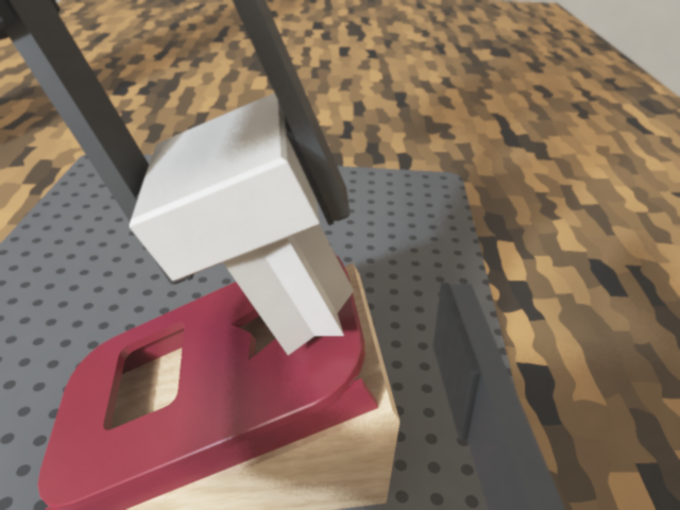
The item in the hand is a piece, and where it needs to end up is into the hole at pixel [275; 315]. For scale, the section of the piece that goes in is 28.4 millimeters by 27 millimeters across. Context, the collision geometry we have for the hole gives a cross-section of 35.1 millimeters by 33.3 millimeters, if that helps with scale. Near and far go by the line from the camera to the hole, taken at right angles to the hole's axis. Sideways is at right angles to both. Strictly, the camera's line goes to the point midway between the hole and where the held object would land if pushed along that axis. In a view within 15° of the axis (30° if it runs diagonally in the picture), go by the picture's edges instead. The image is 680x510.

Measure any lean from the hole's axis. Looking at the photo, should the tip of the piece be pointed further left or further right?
It should be pointed further right.
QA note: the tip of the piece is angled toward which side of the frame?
Left
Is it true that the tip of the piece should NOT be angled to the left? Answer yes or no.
yes
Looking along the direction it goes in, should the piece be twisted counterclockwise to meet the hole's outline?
Yes.
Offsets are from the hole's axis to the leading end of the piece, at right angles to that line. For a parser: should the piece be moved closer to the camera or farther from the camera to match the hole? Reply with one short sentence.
It should be moved farther from the camera.
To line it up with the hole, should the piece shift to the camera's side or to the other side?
the other side
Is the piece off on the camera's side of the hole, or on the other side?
the camera's side
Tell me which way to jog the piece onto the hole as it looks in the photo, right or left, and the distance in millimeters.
Left, 9 millimeters
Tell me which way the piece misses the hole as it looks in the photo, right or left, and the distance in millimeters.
Right, 9 millimeters
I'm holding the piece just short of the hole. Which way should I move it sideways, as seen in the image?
Left.
